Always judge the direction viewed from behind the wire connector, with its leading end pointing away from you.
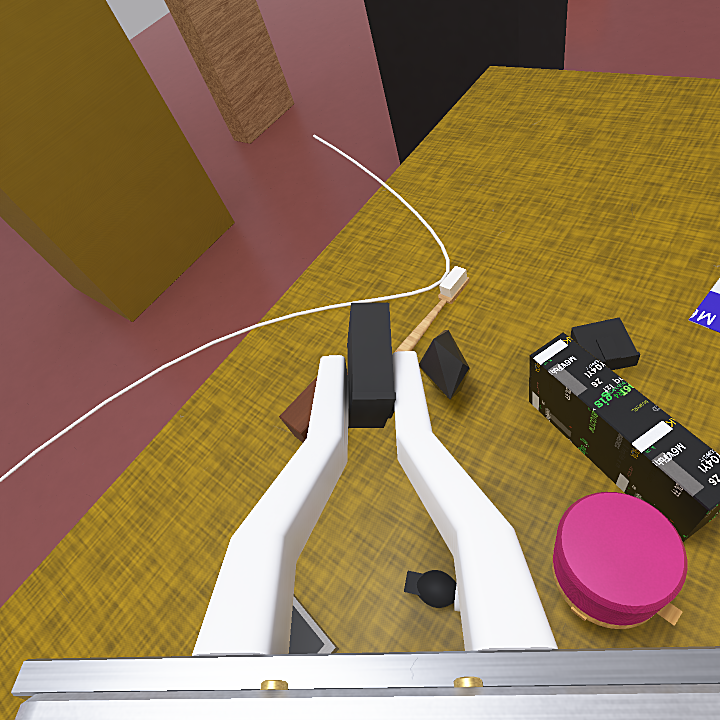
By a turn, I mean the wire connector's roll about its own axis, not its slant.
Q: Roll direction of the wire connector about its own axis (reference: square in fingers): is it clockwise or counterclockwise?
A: clockwise
